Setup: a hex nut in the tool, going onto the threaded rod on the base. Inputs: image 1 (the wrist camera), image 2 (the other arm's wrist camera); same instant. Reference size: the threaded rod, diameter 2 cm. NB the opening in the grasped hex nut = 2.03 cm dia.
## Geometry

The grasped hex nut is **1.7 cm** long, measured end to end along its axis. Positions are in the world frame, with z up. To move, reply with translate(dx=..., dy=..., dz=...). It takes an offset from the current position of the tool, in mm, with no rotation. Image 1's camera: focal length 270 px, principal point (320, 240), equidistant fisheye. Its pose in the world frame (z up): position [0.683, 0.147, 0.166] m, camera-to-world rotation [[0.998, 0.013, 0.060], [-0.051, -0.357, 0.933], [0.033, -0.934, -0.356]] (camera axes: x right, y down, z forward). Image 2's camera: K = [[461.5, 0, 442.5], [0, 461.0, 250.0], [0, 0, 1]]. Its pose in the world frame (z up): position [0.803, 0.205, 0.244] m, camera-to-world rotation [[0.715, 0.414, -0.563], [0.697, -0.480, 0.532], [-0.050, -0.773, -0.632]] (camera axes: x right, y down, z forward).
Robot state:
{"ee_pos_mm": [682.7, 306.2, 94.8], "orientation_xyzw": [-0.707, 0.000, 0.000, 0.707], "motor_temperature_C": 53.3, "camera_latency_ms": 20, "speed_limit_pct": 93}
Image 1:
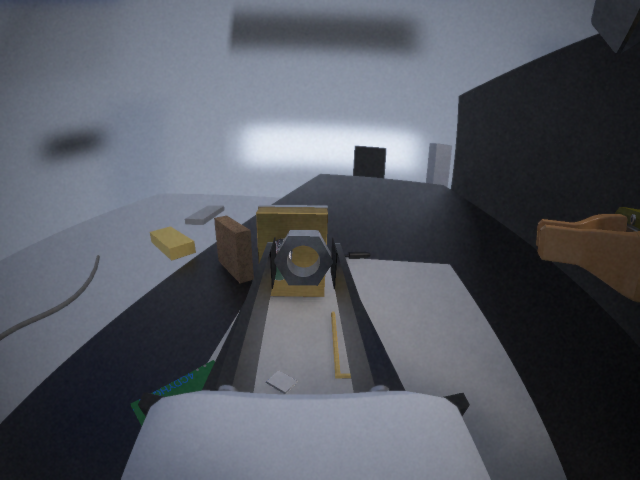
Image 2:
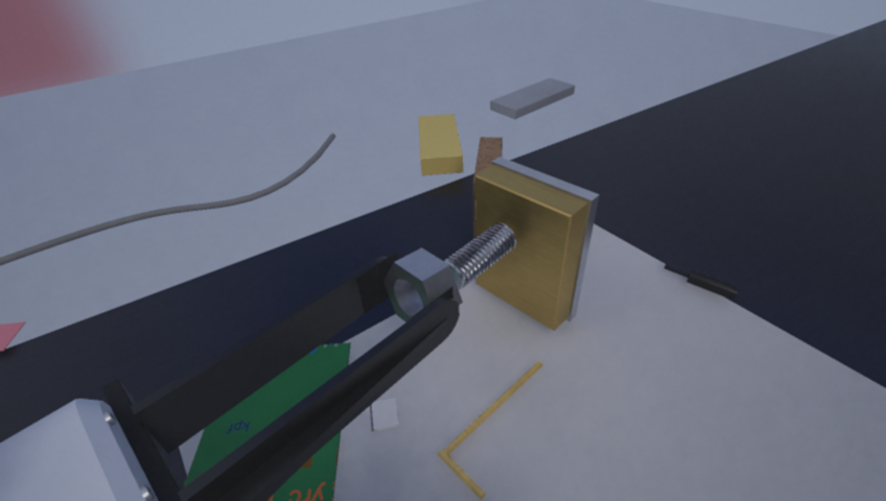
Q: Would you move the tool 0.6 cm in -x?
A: translate(dx=-6.0, dy=0.0, dz=0.0)
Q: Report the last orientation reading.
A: [-0.707, 0.000, 0.000, 0.707]
